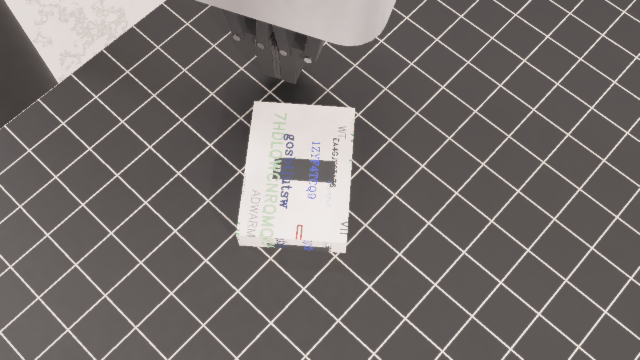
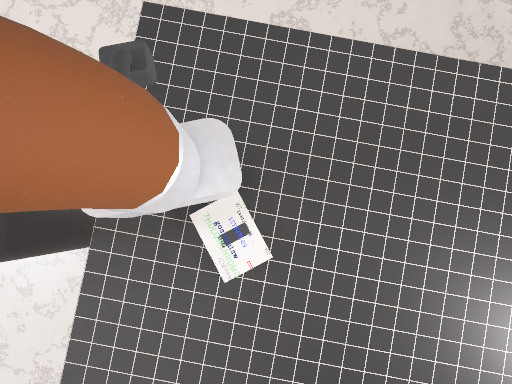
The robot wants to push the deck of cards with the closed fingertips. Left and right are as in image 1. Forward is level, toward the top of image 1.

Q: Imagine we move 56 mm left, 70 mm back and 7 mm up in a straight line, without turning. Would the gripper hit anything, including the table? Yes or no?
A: Yes
